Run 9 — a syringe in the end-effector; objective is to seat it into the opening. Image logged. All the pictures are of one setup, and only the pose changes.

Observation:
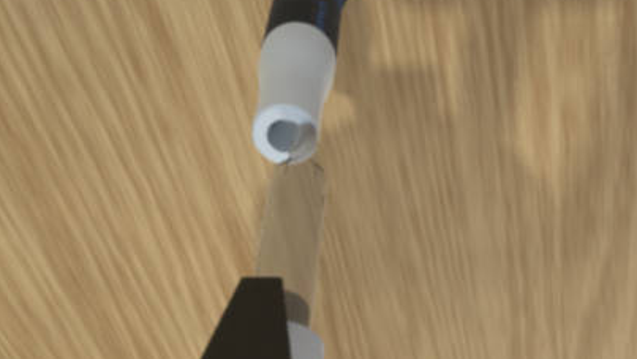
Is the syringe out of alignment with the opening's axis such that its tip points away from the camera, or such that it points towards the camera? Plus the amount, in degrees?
towards, 4°

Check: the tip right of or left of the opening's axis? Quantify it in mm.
right, 3.7 mm

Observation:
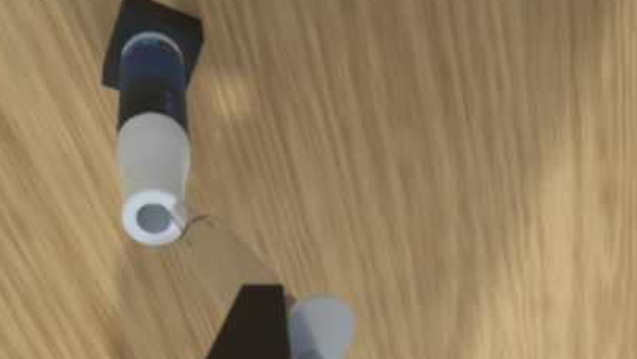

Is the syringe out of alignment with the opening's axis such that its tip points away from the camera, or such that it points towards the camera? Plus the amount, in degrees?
away, 9°

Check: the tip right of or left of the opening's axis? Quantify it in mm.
right, 5.1 mm

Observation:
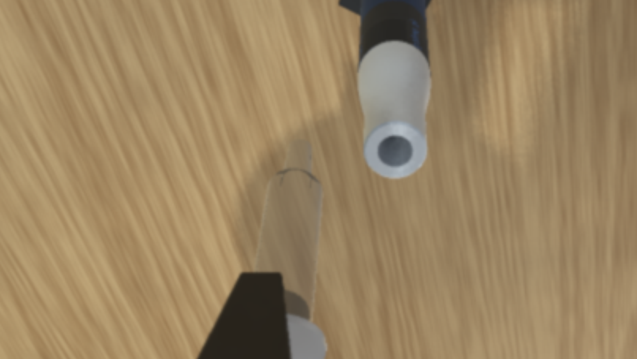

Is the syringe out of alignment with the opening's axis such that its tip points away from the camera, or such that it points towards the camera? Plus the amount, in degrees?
0°

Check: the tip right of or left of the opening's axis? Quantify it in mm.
left, 17.9 mm

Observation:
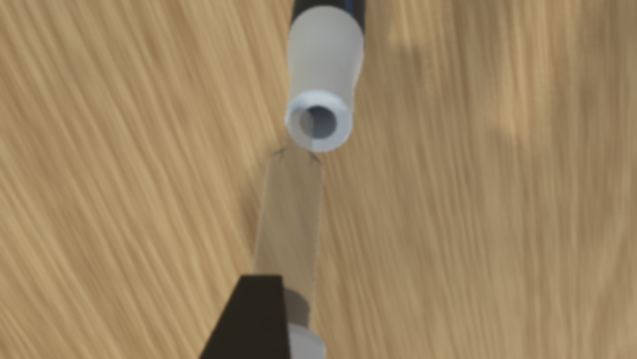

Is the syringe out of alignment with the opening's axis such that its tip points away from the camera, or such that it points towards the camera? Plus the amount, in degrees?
towards, 6°

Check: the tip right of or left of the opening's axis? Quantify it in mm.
left, 3.3 mm

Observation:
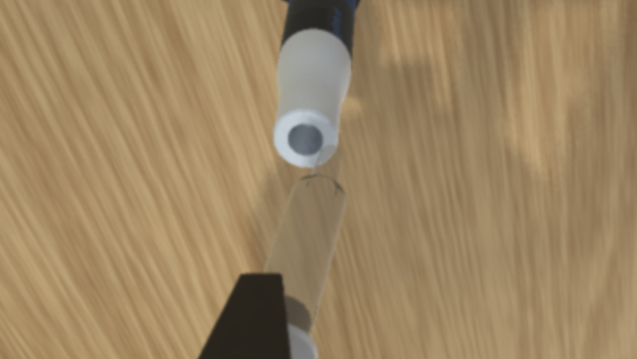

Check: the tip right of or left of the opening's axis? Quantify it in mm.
right, 5.2 mm

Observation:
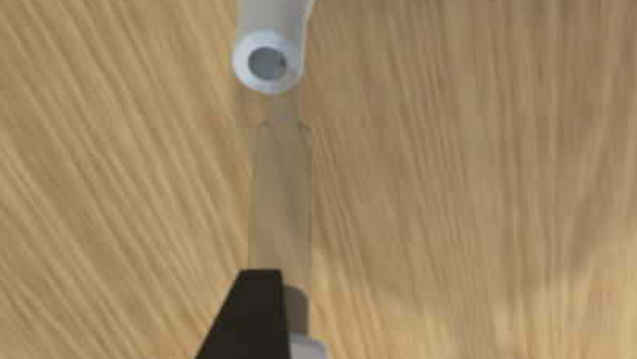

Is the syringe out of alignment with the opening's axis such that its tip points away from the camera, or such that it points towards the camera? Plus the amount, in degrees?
towards, 7°

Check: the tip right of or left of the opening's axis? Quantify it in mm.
right, 3.2 mm

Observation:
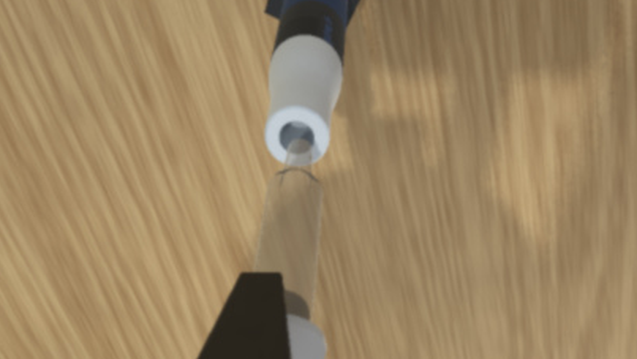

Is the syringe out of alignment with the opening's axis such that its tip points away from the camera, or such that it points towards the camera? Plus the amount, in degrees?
towards, 3°

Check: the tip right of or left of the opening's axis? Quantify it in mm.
right, 0.9 mm

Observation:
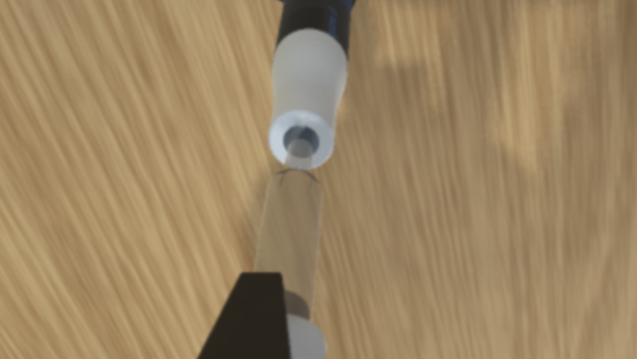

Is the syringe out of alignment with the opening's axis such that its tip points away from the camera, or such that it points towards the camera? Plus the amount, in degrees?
0°

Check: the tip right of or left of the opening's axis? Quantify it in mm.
0.0 mm
